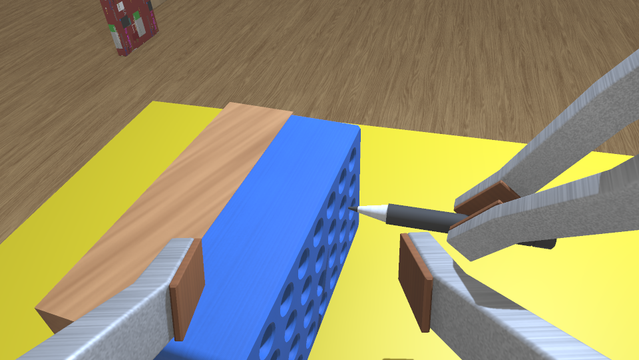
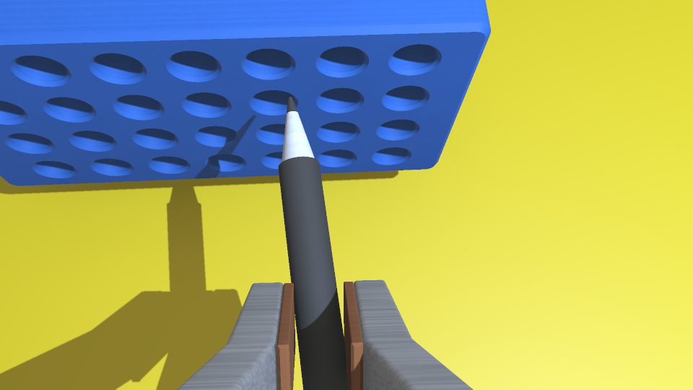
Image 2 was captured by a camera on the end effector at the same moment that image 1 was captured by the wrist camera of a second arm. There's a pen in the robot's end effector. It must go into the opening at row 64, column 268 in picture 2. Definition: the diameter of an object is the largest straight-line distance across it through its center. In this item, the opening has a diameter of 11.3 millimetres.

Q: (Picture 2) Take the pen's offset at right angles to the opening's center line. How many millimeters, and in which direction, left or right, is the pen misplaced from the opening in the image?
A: 5.0 mm, right

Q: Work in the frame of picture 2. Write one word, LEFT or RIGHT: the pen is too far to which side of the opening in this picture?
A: RIGHT

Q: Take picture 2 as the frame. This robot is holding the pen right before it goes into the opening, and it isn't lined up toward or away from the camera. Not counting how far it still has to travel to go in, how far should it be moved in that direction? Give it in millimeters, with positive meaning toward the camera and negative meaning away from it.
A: +4.1 mm

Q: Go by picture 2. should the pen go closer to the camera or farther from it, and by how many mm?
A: closer to the camera, 4.1 mm

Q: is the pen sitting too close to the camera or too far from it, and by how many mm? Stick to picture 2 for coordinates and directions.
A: too far from the camera, 4.1 mm

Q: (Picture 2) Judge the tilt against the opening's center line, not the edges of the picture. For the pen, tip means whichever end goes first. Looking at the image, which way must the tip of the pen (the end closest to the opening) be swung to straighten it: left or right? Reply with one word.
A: right
